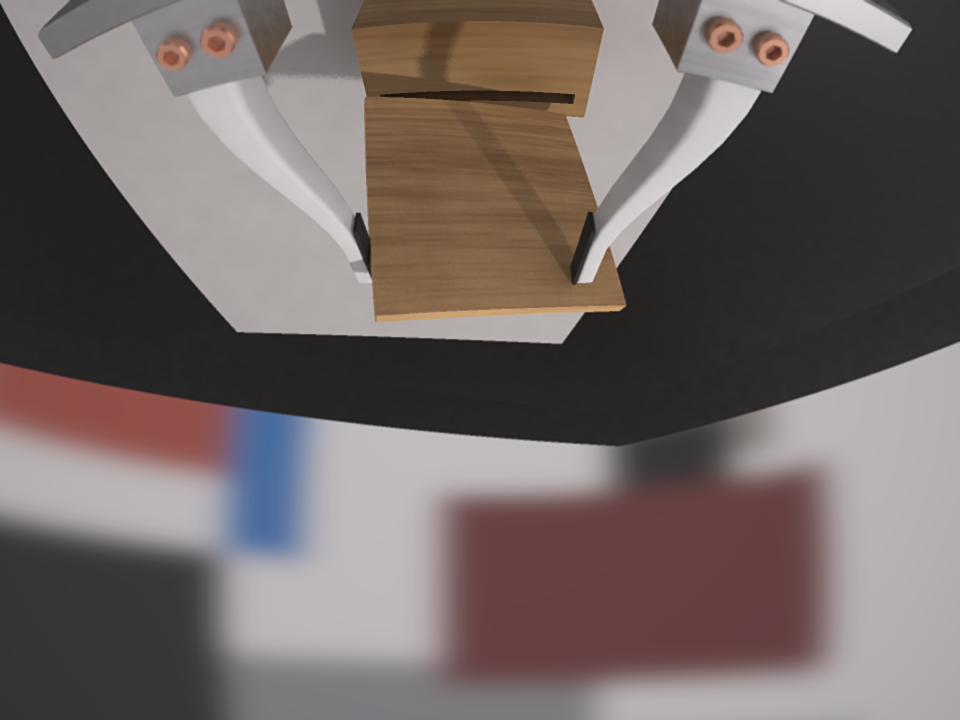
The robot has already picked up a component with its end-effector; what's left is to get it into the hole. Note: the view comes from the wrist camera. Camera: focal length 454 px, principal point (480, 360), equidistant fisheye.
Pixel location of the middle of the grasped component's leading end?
(469, 105)
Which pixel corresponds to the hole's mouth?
(477, 95)
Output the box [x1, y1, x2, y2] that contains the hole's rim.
[379, 94, 575, 104]
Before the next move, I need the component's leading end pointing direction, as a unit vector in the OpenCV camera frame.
[-0.16, -0.96, 0.25]
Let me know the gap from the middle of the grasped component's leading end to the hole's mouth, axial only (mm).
13.1 mm
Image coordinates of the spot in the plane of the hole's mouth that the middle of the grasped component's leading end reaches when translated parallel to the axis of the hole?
(470, 84)
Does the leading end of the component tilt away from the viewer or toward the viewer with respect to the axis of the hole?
Toward
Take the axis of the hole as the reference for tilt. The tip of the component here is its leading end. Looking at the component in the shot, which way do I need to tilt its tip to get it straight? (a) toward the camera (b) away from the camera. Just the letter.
b
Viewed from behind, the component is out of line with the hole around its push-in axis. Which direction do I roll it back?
Counterclockwise
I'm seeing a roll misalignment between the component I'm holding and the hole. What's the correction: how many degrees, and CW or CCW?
15° CCW
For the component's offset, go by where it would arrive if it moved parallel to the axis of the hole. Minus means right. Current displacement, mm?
2.6 mm
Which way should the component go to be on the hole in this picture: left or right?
right
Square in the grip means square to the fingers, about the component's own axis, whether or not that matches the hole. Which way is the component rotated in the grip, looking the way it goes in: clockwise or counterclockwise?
clockwise
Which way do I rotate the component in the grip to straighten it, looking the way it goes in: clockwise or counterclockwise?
counterclockwise
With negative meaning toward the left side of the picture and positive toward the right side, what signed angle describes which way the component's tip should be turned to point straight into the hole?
+9°
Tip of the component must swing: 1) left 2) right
2
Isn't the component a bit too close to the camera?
Yes
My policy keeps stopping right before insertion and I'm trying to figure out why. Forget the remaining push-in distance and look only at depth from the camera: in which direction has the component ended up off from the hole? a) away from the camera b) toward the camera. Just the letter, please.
b
